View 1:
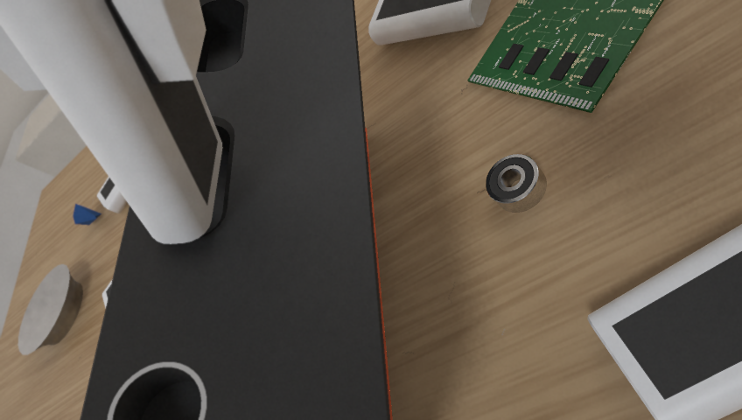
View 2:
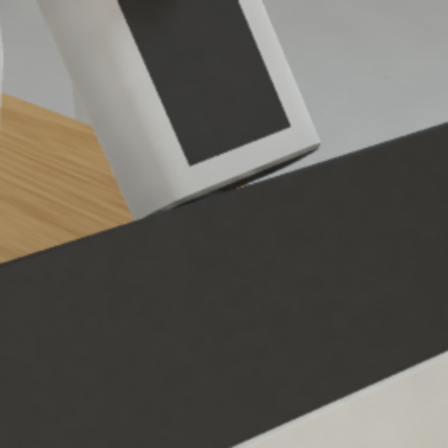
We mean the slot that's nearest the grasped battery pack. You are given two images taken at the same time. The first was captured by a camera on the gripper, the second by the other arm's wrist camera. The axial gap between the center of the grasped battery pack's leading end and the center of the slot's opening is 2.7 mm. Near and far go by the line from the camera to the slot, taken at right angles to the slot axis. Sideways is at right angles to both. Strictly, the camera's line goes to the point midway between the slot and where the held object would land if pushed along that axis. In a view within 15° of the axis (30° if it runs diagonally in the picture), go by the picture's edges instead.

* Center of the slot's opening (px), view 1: [193, 173]
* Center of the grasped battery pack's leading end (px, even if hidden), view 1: [189, 186]
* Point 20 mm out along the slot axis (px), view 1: [167, 126]
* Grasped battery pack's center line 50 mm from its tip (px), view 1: [105, 24]
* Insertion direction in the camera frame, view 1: [0.02, 0.53, 0.85]
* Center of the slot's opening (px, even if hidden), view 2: [208, 209]
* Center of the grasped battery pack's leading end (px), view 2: [231, 186]
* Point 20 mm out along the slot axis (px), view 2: [168, 100]
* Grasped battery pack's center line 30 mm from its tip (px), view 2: [162, 27]
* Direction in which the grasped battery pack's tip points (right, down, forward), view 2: [0.41, 0.90, 0.15]
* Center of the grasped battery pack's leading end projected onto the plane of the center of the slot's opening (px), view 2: [236, 201]
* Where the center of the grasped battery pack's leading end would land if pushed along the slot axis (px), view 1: [192, 191]
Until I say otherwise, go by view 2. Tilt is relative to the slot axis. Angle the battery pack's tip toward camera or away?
toward
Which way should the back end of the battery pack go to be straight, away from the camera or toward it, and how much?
Away from the camera, 2 degrees.
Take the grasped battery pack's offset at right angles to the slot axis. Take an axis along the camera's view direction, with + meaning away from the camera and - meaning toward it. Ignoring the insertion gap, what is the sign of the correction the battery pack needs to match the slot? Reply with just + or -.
-
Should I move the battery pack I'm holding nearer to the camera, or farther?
I should move it nearer.
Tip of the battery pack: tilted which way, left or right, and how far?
3° to the right
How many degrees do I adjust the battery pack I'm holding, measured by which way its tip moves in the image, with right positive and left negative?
-3°
